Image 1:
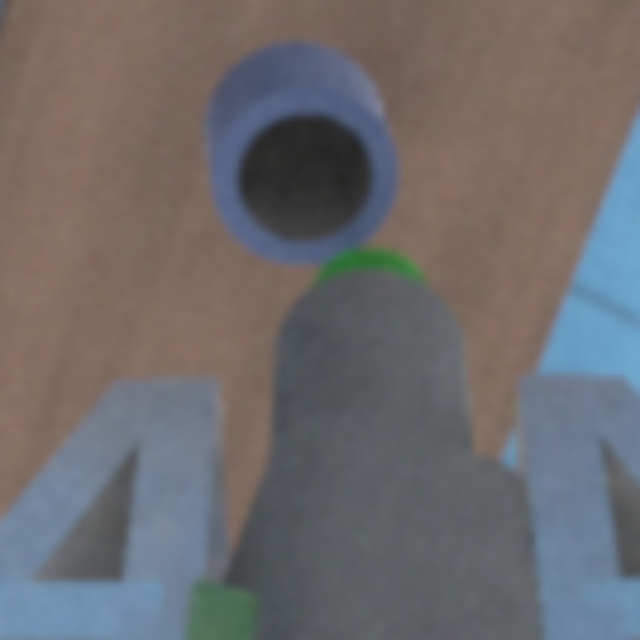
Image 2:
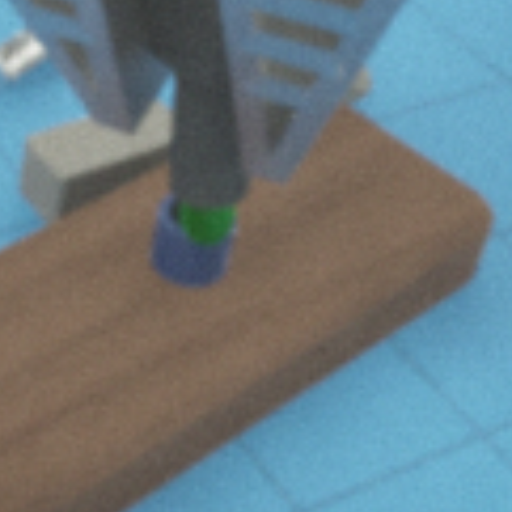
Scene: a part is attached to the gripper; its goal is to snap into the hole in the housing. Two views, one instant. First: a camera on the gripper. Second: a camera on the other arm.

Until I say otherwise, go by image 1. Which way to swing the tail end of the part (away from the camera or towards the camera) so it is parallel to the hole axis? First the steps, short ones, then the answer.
If it were straight, the part would be seen about 24° from end-on
It's seen about 26° from end-on
Its tail end leans 26 - 24 = 2° away from the camera, so its tip points towards the camera
So: Towards

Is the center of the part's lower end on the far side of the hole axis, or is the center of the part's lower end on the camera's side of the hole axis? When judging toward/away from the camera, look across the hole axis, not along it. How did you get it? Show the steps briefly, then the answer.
Image 1: tip at [369, 288], hole at [305, 178]
Image 2: tip at [205, 232], hole at [198, 214]
Let g be the gap along the axis, d the offset away from image 1's camera, and s the offset to the right in image 1
s ≈ 1.9 mm
In image 1 it looks 6.5 mm out along the axis: 0.36 g + 0.93 d - 0.02 s = 6.5
In image 2 it looks -1.9 mm out along the axis: 0.77 g - 0.63 d - 0.05 s = -1.9
Solving: g = 2.6 mm, d = 6.0 mm
So: Far side

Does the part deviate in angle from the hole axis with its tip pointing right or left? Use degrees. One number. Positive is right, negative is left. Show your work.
Tip at [369, 288]
30 mm back along its center line: [372, 592]
If it were straight, that would be at [440, 557]
The difference has a component of 74.0 px left
At about 22.9 px/mm, that's 74.0 / 22.9 = 3.2 mm
Its tail end leans asin(3.2 / 30) = 6° that way, so its tip points right
So: 6
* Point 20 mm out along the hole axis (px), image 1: [340, 328]
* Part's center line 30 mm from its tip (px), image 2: [220, 28]
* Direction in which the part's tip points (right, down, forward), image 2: [0.00, 0.78, 0.62]
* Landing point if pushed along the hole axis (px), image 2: [202, 248]
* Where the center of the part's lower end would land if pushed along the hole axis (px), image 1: [364, 270]
